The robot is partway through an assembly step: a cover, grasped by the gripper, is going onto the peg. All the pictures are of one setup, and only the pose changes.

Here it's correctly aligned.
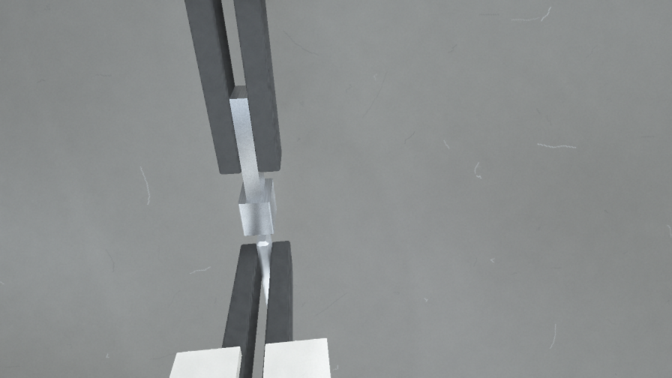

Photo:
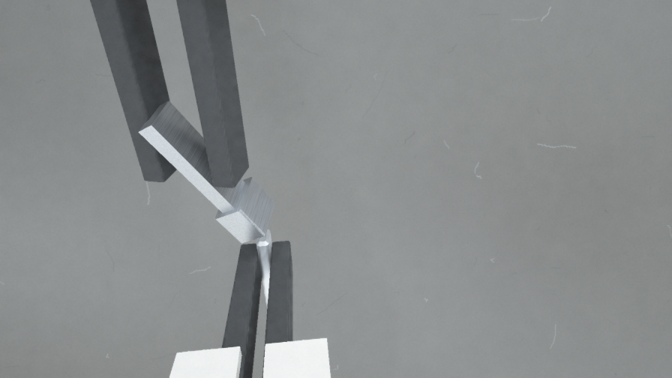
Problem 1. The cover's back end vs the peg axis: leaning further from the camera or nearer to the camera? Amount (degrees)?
Nearer, 1 degree
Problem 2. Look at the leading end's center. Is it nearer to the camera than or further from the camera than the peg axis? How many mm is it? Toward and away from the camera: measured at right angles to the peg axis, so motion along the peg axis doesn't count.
Nearer, 6.3 mm
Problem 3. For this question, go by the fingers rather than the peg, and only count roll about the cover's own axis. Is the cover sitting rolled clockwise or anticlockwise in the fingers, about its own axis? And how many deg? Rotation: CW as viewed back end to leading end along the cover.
Anticlockwise, 3 degrees
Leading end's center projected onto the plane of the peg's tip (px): (262, 245)
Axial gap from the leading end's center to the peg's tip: 10.9 mm
